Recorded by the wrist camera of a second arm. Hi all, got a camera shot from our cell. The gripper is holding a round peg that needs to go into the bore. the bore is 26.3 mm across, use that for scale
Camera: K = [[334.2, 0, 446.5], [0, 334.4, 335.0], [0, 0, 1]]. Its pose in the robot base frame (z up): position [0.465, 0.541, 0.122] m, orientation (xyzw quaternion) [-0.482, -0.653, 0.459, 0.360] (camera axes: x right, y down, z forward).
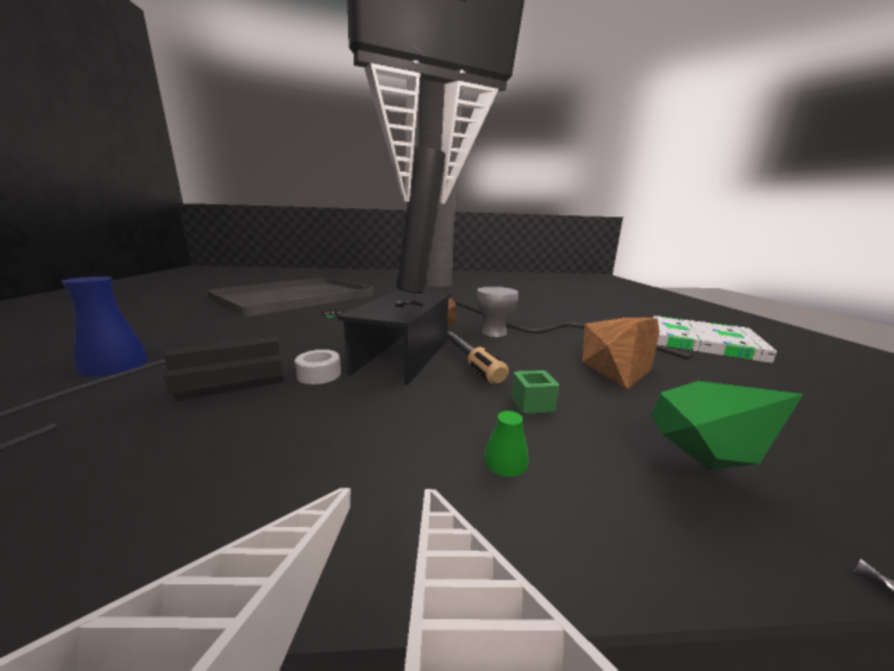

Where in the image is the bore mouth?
[408, 304]
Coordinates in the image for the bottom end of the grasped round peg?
[410, 290]
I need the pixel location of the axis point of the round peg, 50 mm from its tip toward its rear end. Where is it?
[418, 232]
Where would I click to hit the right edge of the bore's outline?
[423, 304]
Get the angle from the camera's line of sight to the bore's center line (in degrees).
77 degrees
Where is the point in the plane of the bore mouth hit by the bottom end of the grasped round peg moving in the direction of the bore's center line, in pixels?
[410, 303]
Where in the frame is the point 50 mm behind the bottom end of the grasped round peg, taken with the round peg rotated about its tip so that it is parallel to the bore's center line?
[410, 231]
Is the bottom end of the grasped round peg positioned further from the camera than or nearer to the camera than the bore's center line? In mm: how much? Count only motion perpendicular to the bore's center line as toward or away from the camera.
Unclear from this view: probably between 11.0 mm nearer and 11.0 mm further. I'd look again from closer, or from another side.
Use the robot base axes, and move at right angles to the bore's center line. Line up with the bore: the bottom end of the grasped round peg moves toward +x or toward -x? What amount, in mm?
Can't tell exactly from this view: probably between 8.0 mm -x and 4.0 mm +x. I'd look again from closer, or from another side.
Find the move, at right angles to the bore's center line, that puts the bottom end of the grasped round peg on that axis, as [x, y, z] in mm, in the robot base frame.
[1.7, -1.2, 0.0]
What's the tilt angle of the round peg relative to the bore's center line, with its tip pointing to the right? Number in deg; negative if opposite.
-9
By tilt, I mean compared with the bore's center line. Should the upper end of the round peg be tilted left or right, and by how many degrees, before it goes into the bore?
Left, 9 degrees
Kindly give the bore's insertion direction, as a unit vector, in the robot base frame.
[0.00, 0.00, -1.00]
